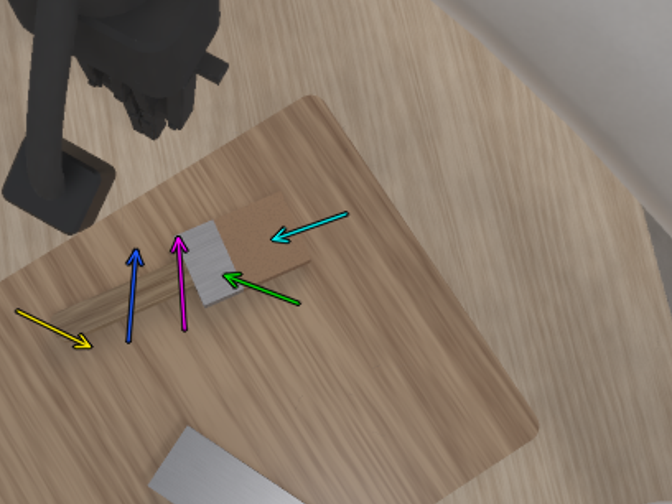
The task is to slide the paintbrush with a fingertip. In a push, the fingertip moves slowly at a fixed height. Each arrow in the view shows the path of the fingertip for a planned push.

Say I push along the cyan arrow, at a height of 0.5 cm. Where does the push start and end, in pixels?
From (346, 213) to (273, 239)

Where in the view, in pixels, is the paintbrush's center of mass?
(197, 269)

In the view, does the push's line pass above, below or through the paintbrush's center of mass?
Through it

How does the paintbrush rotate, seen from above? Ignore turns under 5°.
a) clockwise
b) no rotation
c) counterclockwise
b
